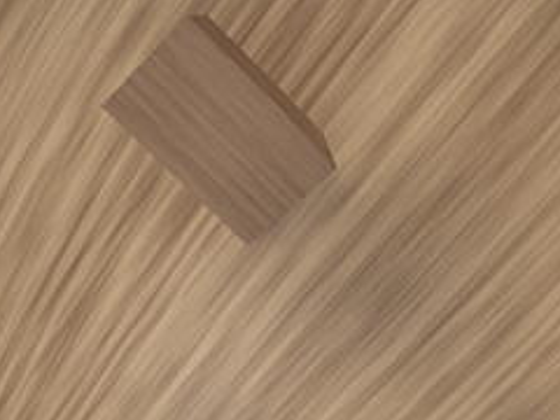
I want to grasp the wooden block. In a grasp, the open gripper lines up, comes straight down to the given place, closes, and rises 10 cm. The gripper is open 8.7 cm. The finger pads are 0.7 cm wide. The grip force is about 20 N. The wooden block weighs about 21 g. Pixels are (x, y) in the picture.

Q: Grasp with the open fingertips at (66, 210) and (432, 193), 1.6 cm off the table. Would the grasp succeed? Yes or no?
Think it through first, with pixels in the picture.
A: Way in: clear.
The fingers overlap it by 1.8 cm from their tips.
They meet a corner or a slope.
That's too steep for friction to hold.
Answer: No
